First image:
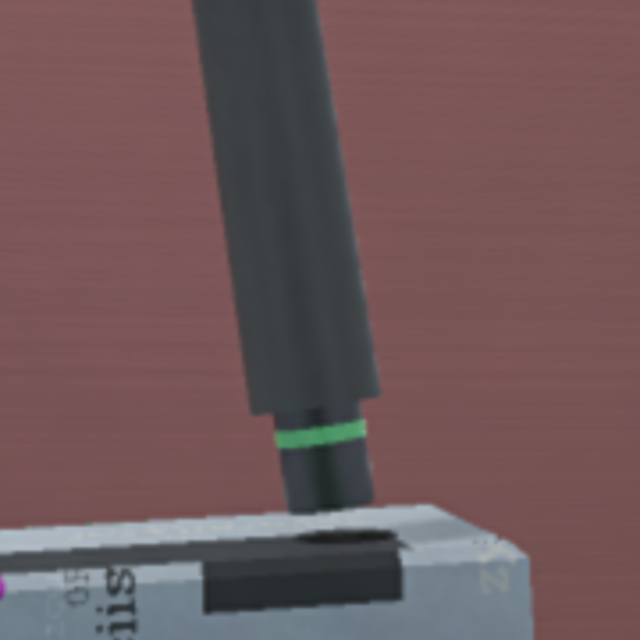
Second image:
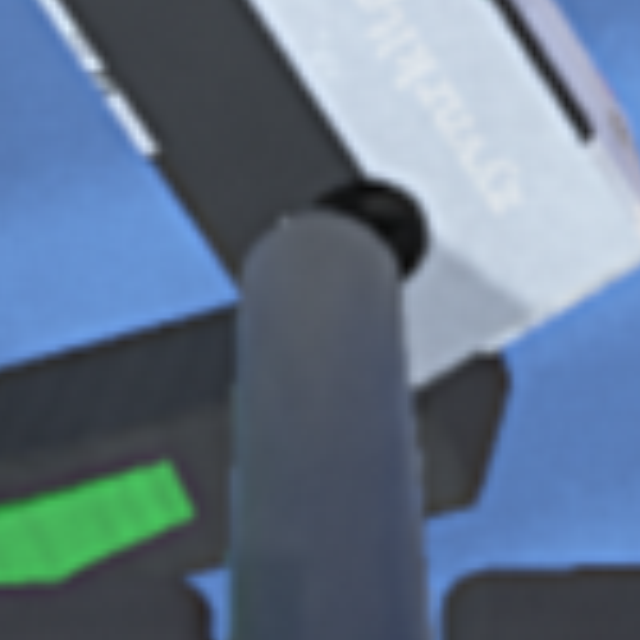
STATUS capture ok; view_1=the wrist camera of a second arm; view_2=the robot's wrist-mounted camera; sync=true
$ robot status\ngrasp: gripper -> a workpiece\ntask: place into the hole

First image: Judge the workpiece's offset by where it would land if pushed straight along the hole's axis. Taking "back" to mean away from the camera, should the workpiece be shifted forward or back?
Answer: back
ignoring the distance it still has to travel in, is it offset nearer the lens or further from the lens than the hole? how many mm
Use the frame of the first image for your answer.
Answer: nearer the lens, 2.3 mm
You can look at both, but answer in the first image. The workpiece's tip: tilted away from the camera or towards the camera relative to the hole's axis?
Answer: towards
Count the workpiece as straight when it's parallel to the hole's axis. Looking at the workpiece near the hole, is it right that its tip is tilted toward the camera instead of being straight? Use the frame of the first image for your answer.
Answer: Yes
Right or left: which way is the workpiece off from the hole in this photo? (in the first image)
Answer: It's off to the left.
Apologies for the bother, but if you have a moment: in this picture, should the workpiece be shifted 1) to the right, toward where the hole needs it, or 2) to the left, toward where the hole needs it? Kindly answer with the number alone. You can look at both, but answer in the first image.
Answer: 1
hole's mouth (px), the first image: x=344, y=535
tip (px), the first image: x=331, y=508
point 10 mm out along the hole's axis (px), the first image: x=336, y=361
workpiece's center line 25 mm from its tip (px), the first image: x=265, y=78
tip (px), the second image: x=319, y=256
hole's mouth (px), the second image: x=367, y=236
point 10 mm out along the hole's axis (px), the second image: x=375, y=325
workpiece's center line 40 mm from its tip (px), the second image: x=328, y=601
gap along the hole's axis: 1.9 mm
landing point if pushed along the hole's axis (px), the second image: x=318, y=241
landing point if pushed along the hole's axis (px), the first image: x=333, y=542
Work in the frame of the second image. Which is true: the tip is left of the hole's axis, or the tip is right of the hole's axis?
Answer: left
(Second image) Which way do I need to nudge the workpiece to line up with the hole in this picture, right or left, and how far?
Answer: Right, 2.4 mm
